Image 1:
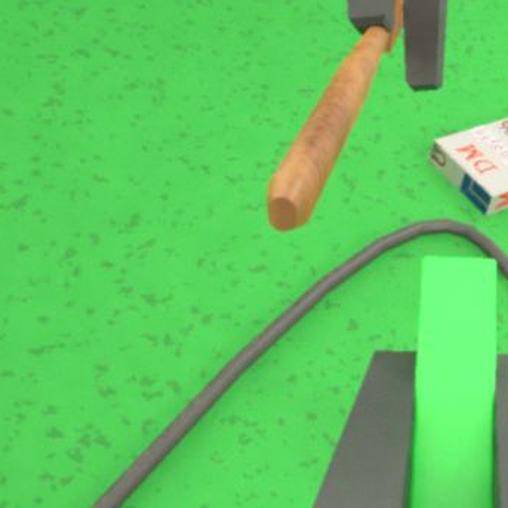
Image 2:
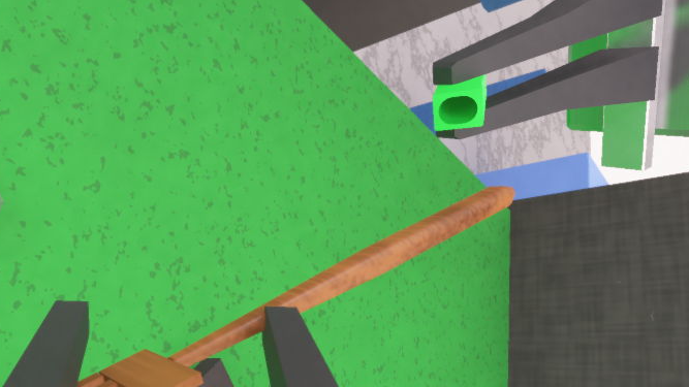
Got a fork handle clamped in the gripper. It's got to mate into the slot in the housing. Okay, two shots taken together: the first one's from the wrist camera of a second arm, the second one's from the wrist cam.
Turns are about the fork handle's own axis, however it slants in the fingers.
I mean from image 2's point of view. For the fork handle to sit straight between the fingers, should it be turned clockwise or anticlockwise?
Clockwise
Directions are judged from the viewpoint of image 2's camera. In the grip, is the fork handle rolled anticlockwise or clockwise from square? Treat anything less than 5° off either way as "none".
Anticlockwise
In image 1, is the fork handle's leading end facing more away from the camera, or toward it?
Toward
